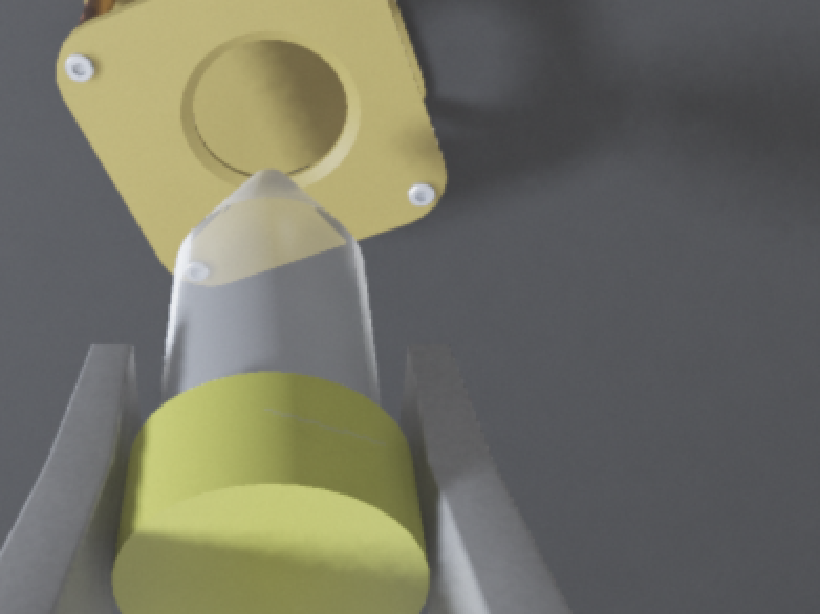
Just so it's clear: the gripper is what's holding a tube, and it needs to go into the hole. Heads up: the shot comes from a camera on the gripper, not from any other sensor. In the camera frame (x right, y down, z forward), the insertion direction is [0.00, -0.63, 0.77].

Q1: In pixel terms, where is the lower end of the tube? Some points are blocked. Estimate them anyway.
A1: (269, 186)
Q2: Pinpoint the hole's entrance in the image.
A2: (270, 116)
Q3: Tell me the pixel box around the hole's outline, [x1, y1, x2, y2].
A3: [192, 42, 348, 183]
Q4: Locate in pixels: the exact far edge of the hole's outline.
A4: (270, 183)
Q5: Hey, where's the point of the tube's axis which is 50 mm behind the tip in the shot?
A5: (270, 421)
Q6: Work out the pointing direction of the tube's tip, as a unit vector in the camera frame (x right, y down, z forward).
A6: [0.00, -0.63, 0.77]
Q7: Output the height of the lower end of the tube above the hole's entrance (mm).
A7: 22.3 mm
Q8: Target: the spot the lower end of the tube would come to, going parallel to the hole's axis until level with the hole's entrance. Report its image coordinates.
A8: (270, 116)
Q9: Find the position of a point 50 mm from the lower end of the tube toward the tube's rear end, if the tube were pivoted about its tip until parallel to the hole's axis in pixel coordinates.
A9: (269, 421)
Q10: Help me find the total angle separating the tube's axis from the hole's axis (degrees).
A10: 0°
